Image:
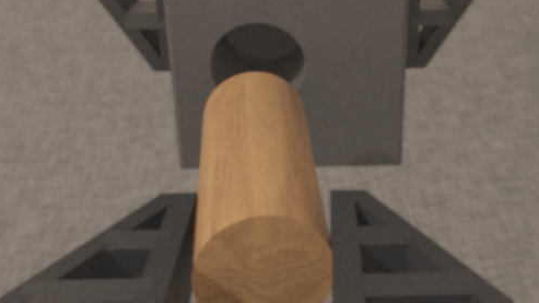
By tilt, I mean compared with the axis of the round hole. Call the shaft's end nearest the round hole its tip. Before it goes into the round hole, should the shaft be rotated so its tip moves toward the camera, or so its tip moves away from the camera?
It should be rotated so its tip moves toward the camera.
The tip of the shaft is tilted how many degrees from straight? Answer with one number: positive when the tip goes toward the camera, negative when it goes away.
-4°
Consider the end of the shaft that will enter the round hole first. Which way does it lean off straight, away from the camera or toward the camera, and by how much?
Away from the camera, 4°
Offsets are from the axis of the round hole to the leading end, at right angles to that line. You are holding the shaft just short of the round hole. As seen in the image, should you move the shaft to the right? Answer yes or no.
No
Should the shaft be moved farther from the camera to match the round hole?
No
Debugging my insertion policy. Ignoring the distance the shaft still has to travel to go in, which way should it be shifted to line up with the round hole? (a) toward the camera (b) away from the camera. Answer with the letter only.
a
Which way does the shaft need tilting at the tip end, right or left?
Right
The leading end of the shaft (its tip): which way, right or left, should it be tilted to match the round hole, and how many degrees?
Right, 6°
